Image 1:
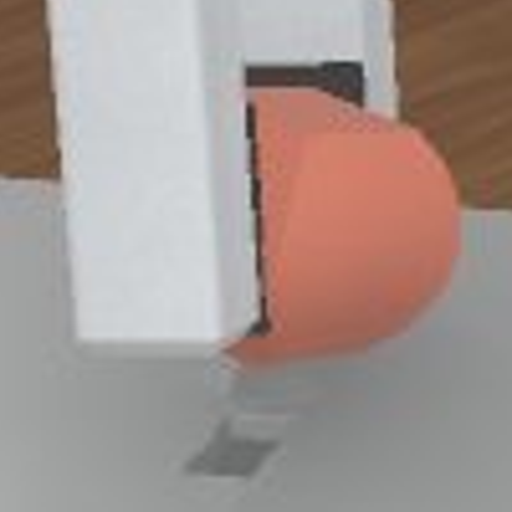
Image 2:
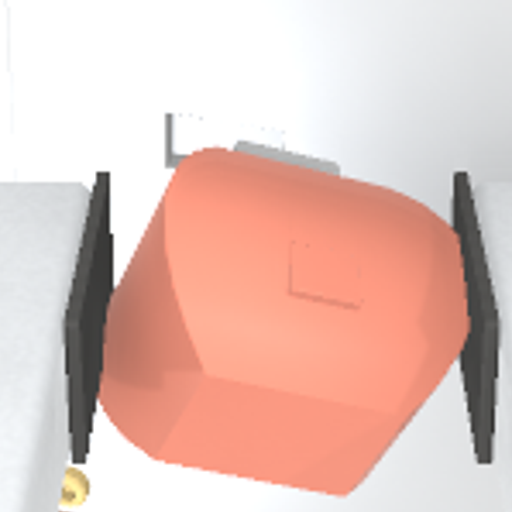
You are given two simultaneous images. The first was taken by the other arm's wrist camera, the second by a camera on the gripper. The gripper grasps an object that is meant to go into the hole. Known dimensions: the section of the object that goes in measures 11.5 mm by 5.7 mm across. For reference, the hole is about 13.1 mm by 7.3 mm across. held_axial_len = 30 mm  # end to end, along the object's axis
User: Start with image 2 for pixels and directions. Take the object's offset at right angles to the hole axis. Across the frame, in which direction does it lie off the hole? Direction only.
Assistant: right

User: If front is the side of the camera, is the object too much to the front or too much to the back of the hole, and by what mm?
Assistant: Too much to the front, 3.7 mm.

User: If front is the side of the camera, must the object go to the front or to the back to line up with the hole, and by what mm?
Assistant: To the back, 3.7 mm.

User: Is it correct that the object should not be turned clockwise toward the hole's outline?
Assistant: Yes

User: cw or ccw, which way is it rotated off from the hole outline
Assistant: cw

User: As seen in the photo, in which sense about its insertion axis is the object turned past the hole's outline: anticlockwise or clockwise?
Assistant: clockwise

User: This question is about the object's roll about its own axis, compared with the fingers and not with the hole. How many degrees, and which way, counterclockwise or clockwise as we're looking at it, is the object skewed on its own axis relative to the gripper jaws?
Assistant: 20 degrees clockwise

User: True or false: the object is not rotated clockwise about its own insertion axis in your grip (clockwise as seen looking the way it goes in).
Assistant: False

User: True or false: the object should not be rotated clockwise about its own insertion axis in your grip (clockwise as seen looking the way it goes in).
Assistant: True

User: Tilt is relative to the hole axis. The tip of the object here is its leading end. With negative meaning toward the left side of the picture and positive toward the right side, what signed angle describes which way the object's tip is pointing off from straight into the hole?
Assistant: -17°

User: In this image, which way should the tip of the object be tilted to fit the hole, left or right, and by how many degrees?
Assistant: Right, 17 degrees

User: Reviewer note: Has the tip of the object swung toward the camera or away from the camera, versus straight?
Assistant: The tip has swung 9° toward the camera.

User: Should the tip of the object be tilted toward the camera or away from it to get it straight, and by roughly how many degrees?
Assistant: Away from the camera, 9°
